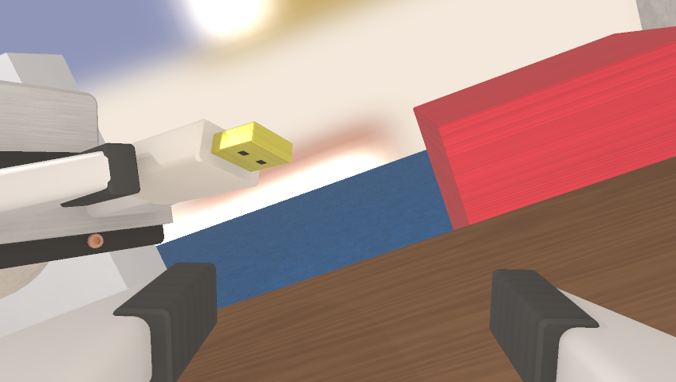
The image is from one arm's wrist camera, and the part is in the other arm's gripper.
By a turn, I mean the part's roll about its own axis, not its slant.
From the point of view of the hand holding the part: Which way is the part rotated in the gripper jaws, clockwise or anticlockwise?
anticlockwise
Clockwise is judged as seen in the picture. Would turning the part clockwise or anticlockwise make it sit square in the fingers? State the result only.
anticlockwise
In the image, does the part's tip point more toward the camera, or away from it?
toward
